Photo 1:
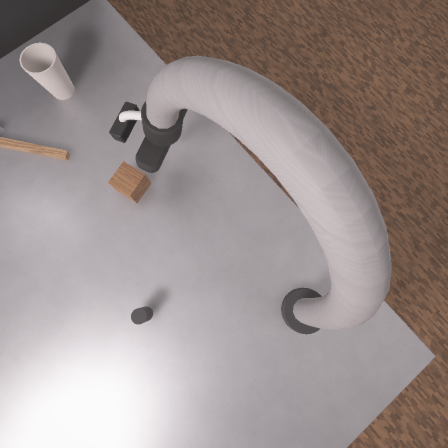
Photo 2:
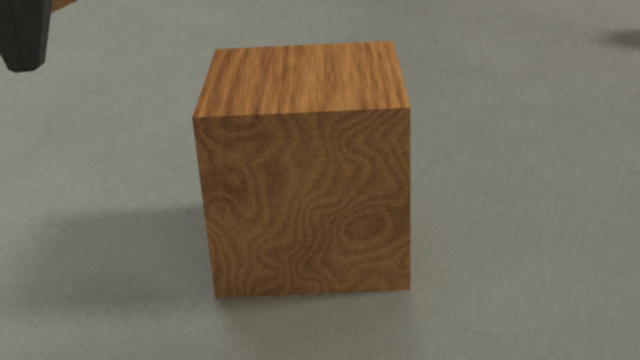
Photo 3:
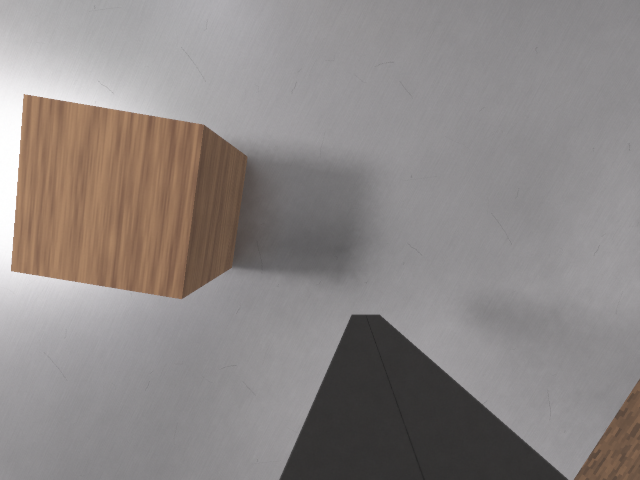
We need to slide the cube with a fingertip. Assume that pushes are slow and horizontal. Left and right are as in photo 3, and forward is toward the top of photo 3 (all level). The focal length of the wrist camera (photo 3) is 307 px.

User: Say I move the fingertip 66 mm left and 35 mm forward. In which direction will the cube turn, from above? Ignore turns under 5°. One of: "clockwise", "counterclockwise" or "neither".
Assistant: neither

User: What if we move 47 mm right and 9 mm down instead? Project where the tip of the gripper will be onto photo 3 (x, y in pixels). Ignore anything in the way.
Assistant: [489, 319]

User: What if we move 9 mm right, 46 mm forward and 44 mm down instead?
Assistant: [371, 196]
